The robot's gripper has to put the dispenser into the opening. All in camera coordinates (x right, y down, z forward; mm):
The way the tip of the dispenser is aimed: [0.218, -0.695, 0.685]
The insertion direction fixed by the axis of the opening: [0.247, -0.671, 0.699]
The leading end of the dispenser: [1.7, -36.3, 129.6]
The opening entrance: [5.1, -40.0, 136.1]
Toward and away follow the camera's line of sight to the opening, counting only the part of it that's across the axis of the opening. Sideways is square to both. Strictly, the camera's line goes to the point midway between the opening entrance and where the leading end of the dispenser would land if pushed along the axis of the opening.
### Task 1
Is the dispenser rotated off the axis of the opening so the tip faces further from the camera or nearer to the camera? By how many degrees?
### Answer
1° nearer
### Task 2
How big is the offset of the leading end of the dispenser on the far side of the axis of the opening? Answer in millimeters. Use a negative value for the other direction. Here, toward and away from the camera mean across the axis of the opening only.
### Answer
-1
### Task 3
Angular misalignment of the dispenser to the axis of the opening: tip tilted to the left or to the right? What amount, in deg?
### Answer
2° left
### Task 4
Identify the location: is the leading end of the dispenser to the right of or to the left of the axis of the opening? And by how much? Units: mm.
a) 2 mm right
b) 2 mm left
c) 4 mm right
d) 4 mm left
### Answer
b
